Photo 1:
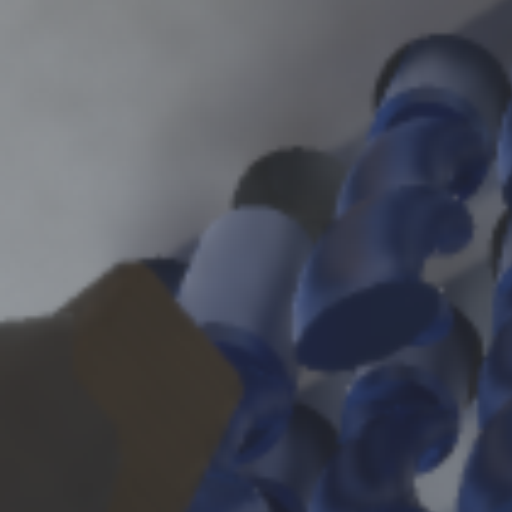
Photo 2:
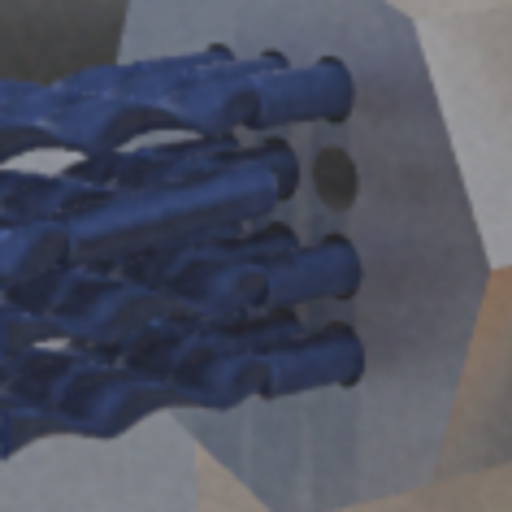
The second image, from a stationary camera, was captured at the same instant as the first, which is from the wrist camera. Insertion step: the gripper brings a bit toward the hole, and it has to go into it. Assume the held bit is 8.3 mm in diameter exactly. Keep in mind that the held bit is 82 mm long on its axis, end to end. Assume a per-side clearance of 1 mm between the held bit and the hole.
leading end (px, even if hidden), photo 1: (258, 265)
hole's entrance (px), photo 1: (301, 218)
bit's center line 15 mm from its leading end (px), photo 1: (243, 313)
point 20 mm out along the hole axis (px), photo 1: (267, 284)
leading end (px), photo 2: (263, 185)
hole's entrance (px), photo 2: (335, 178)
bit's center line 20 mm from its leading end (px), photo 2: (153, 216)
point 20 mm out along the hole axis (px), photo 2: (230, 198)
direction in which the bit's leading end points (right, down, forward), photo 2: [0.83, -0.18, 0.52]
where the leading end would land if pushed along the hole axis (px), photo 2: (338, 172)
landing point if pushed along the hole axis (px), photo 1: (283, 218)

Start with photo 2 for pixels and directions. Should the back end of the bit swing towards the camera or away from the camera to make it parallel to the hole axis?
towards

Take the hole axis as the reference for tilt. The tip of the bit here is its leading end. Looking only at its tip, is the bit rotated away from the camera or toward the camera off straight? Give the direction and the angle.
Toward the camera, 2°

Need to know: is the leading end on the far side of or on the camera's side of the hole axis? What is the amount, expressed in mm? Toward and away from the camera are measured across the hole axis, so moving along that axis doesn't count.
1 mm to the camera's side

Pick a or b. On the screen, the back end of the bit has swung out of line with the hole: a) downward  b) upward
a

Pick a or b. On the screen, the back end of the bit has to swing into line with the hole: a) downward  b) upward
b

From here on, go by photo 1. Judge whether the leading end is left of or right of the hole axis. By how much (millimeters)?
1 mm left

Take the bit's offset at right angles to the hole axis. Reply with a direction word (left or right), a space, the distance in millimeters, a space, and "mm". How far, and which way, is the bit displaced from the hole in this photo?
left 1 mm
